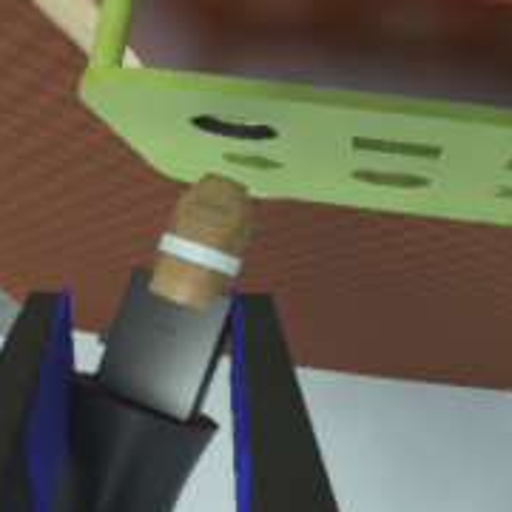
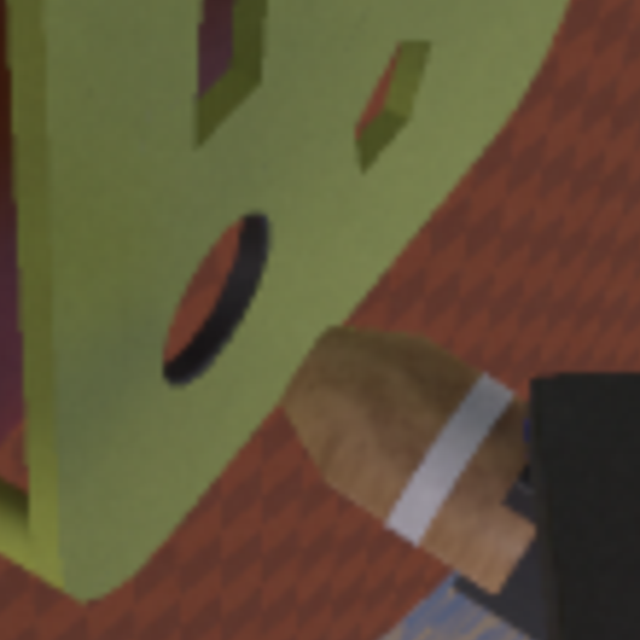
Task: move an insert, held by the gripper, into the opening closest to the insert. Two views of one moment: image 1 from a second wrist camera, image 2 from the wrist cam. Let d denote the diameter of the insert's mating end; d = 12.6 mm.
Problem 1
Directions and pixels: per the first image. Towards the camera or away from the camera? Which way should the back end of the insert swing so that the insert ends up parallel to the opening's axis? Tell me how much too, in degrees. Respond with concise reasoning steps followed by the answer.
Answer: If it were straight, the insert would be seen about 80° from end-on
It's seen about 83° from end-on
Its back end leans 83 - 80 = 3° away from the camera, so its tip points towards the camera
Answer: 3° towards
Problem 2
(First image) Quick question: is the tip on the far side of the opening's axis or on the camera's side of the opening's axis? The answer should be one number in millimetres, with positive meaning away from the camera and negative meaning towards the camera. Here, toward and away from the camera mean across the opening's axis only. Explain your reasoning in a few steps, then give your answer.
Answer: The first image: tip at (226, 179), opening at (233, 128)
The second image: tip at (306, 364), opening at (218, 300)
Let g be the gap along the axis, d the offset away from the first image's camera, and s the offset to the right in the first image
s ≈ 0.3 mm
In the first image it looks 8.1 mm out along the axis: 0.97 g + 0.23 d = 8.1
In the second image it looks 1.1 mm across the axis (down is positive): -0.7 d - 0.72 s = 1.1
Solving: g = 8.8 mm, d = -1.9 mm
Answer: -1.9
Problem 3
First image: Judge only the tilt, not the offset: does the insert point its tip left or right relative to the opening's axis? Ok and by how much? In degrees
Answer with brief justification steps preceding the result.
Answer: Tip at (226, 179)
50 mm back along its center line: (116, 478)
If it were straight, that would be at (173, 497)
The difference has a component of 59.4 px left
At about 6.53 px/mm, that's 59.4 / 6.53 = 9.1 mm
Its back end leans asin(9.1 / 50) = 10° that way, so its tip points right
Answer: 10° right
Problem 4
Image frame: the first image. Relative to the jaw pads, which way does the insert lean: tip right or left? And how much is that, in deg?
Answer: 20° right
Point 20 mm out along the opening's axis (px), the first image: (213, 252)
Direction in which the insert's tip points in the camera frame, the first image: [0.34, -0.92, 0.17]
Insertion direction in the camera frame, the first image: [0.17, -0.96, 0.24]
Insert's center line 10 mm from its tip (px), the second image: (423, 441)
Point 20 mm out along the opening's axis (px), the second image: (454, 424)
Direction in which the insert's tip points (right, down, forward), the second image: [-0.83, -0.54, 0.14]
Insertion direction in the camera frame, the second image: [-0.85, -0.43, 0.30]
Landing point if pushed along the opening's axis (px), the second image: (204, 310)
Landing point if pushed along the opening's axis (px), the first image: (235, 125)
